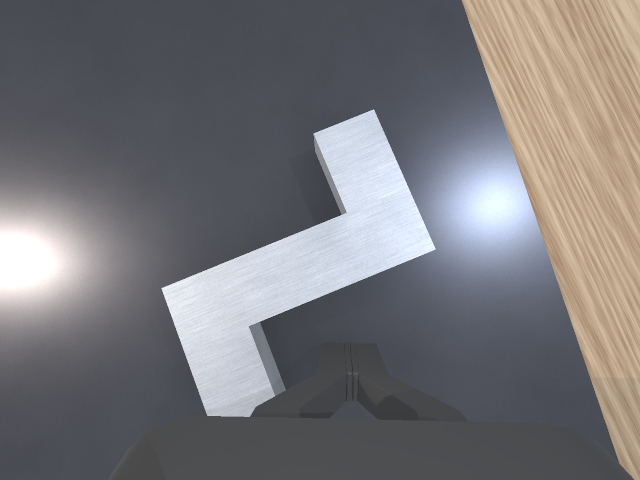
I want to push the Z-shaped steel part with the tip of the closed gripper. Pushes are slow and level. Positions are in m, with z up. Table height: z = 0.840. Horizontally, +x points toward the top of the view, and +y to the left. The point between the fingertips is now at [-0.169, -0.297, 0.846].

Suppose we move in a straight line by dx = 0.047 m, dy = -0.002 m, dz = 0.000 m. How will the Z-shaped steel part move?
It slides, and turns counterclockwise by about 15° (seen from above).

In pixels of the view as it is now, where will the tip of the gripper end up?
[352, 244]

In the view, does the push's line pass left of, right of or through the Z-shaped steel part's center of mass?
Right of it
